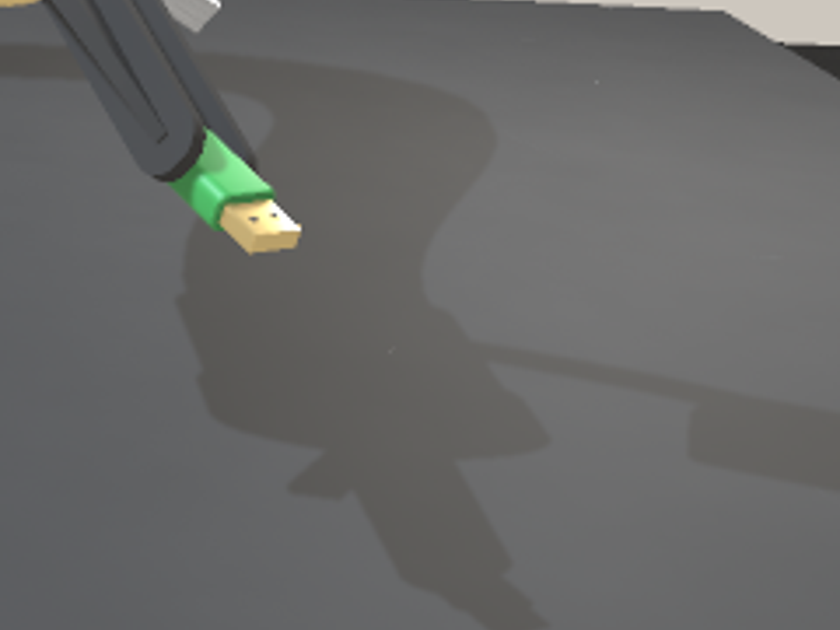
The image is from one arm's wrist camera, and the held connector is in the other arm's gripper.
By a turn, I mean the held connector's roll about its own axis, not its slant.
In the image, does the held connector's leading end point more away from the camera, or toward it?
Toward

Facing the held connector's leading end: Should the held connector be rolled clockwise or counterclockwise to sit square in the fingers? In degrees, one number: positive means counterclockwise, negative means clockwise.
-28
